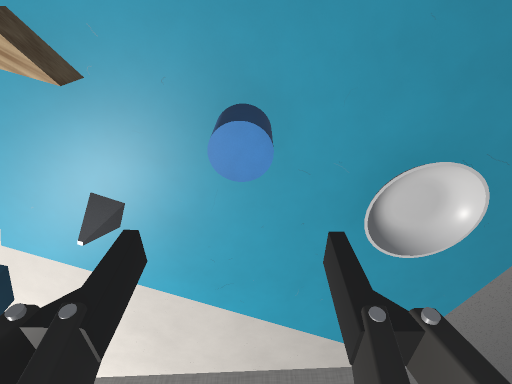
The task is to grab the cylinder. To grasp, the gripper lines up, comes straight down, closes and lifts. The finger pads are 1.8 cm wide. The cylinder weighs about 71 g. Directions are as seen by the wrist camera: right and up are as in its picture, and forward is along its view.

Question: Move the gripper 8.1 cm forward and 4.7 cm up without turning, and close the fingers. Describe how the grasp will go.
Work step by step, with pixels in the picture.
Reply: Open fingertips: [189, 158] and [297, 159]
Their height above the table: 4.9 cm
Way in: clear.
Between the pads: nothing. They close 0.5 cm short of it.
Answer: The fingers miss it, and close on air.

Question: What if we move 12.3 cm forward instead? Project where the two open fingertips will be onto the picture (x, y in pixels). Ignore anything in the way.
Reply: [200, 218] and [290, 219]

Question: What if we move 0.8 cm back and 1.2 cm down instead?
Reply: [135, 280] and [330, 281]

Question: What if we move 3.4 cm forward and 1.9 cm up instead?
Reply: [168, 199] and [310, 199]
